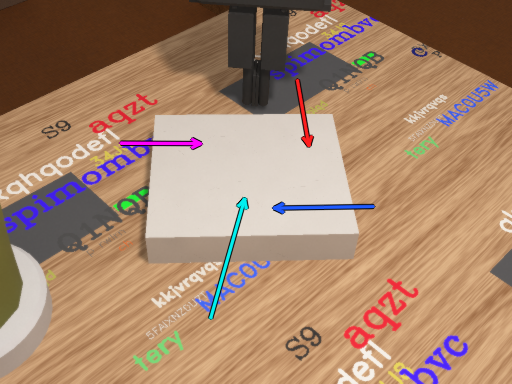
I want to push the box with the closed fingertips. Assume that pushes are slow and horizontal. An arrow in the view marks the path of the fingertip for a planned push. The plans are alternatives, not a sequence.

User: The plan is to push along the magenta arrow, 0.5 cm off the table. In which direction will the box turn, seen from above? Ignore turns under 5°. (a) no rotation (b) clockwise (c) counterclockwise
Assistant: b

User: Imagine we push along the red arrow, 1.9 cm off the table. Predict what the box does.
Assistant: It slides, and turns clockwise by about 20° (seen from above).

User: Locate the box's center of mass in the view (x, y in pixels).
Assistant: [248, 182]
